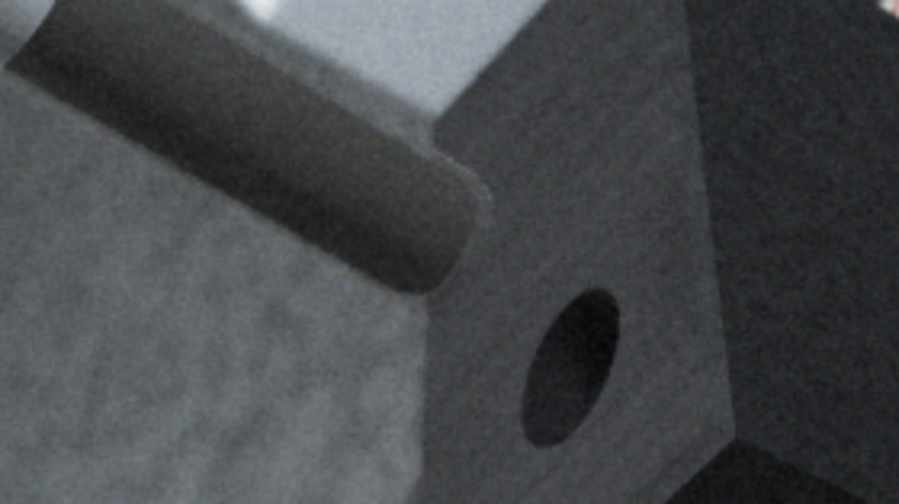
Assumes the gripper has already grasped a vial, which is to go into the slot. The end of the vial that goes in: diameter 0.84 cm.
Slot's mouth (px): [570, 366]
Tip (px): [451, 248]
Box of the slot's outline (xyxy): [521, 287, 620, 448]
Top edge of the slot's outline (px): [605, 289]
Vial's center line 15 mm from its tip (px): [237, 122]
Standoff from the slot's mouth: 9.5 mm
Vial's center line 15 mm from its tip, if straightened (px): [229, 135]
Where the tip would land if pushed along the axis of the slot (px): [583, 315]
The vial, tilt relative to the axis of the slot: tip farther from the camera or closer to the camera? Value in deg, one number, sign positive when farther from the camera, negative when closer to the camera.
0.9
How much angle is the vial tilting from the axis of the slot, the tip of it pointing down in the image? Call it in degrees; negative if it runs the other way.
3.1
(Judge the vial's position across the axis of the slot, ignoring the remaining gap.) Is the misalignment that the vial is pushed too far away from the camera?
Yes
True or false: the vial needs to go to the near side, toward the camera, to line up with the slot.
True
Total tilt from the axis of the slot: 3.2°
